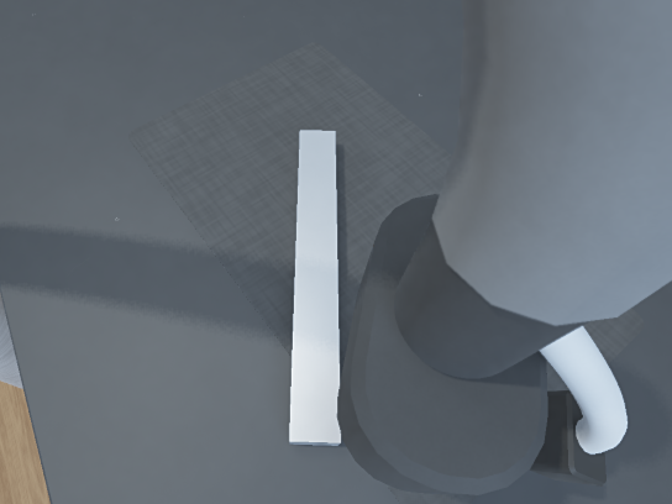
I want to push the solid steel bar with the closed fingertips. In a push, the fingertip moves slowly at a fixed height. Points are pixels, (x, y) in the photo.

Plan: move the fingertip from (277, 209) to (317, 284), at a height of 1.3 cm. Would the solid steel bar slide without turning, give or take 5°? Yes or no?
Yes
